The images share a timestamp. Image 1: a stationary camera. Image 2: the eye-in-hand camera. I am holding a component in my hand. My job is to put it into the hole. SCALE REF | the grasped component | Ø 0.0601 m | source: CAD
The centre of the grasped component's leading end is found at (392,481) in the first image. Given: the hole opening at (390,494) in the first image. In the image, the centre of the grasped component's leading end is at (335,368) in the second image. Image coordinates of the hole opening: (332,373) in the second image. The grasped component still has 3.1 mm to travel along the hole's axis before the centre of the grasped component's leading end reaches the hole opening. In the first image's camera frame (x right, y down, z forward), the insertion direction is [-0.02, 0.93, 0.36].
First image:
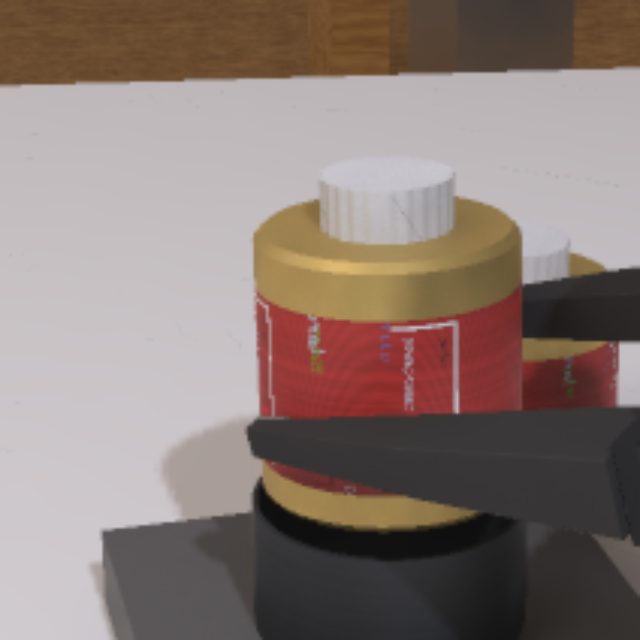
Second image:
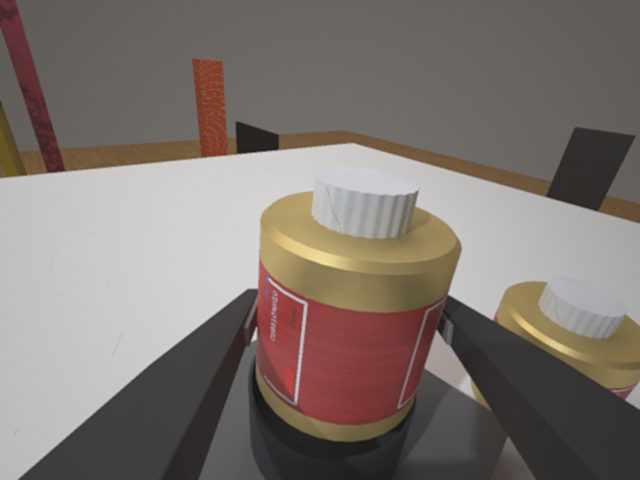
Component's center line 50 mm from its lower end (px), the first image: (388,277)
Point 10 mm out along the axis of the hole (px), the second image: (334,354)
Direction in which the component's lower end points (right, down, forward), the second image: [-0.10, 0.90, 0.42]
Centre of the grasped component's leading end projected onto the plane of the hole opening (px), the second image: (334,373)
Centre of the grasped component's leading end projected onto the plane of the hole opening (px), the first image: (392,493)

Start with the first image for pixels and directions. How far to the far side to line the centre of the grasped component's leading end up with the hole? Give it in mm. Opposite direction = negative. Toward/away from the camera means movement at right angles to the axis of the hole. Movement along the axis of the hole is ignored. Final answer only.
-1

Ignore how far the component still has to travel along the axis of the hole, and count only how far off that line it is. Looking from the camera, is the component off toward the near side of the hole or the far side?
Far side

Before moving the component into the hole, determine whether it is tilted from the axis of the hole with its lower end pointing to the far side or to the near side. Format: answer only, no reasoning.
Near side

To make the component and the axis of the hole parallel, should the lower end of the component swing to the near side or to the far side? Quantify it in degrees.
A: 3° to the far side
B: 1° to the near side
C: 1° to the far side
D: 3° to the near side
A
